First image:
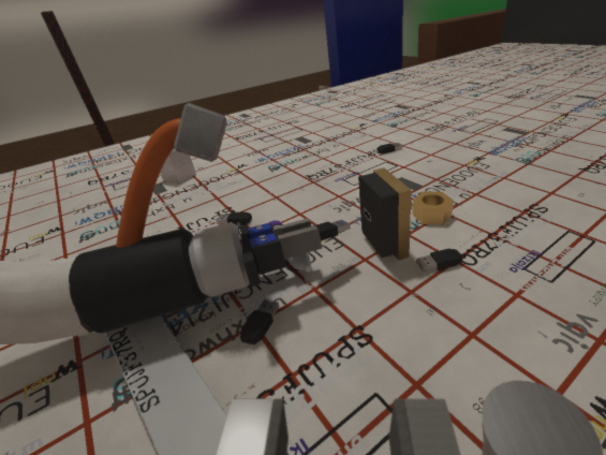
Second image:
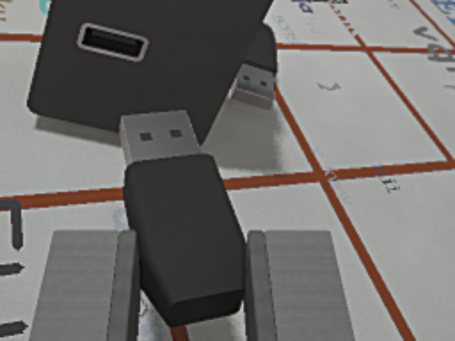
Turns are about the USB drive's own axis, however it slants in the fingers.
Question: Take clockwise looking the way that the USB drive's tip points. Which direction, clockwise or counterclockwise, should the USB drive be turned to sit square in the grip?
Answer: Counterclockwise
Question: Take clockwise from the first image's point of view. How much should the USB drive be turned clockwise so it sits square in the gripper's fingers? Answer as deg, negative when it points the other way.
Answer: -8
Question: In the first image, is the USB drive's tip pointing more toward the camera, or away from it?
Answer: Away
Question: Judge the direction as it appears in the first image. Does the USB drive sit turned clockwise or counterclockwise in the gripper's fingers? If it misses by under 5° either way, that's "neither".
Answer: Clockwise
